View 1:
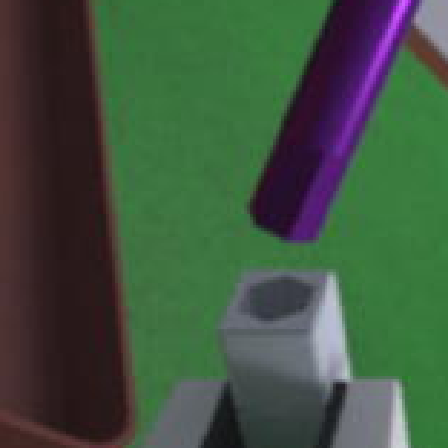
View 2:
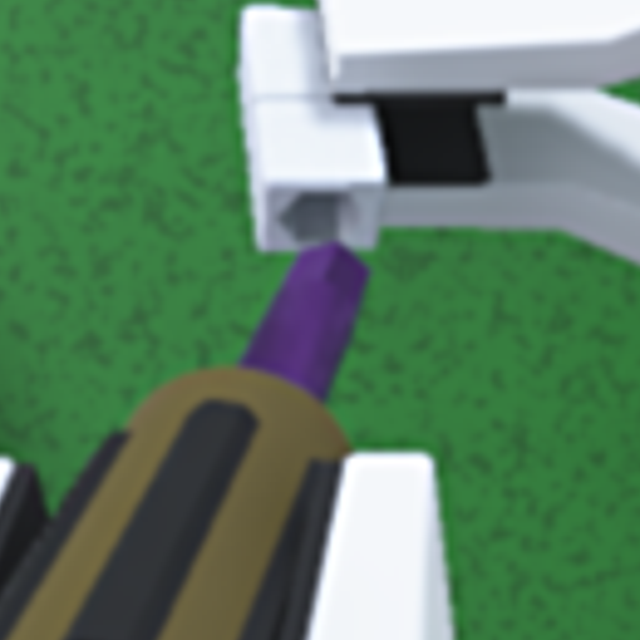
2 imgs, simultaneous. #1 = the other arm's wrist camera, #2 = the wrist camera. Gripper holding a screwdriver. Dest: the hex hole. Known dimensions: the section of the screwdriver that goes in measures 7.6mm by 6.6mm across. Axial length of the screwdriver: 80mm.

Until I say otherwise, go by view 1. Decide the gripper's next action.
Tilt the screwdriver's tail end 31° left and 9° towards the camera, pivoting on its tip. Turn it 22° clockwise, as seen from its tail end. Shift the screwdriver 2 mm left. Then push it straight in.
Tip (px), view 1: (279, 228)
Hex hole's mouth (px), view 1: (276, 298)
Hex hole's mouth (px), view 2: (321, 217)
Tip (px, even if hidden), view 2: (332, 276)
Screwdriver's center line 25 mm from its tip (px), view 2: (276, 394)
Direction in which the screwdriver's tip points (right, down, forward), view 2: [0.00, -0.38, 0.93]
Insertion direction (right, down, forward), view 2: [-0.22, -0.77, 0.60]
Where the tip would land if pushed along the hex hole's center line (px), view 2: (322, 205)
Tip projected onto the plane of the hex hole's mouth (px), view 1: (293, 297)
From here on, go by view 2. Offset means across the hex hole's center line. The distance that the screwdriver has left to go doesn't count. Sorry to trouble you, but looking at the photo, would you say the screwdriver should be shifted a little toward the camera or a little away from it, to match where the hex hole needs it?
away
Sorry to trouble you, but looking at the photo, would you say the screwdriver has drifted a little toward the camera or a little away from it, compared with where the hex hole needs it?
toward
